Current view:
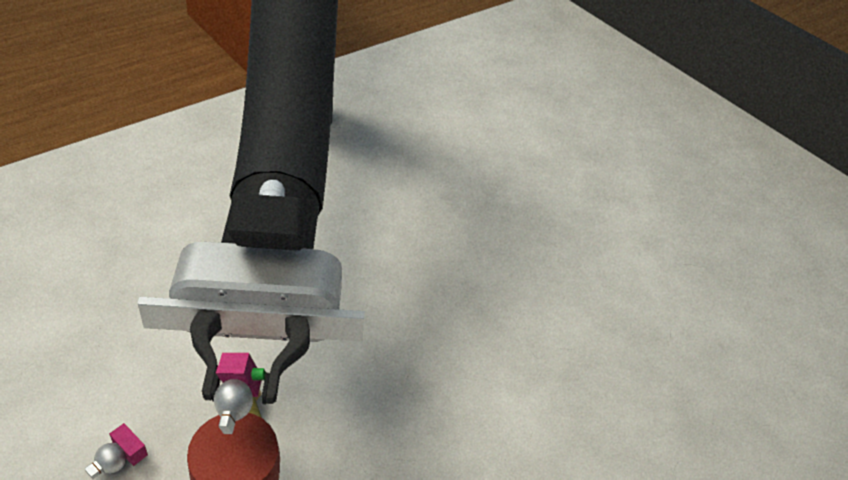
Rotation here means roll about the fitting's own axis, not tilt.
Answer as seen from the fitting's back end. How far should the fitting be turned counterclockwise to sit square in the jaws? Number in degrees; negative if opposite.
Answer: +13
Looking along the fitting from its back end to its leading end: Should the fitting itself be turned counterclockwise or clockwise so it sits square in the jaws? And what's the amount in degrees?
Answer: counterclockwise, 13°
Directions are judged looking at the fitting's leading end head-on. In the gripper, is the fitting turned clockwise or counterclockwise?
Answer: counterclockwise
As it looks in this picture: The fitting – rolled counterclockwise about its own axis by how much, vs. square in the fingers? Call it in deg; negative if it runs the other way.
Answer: +13
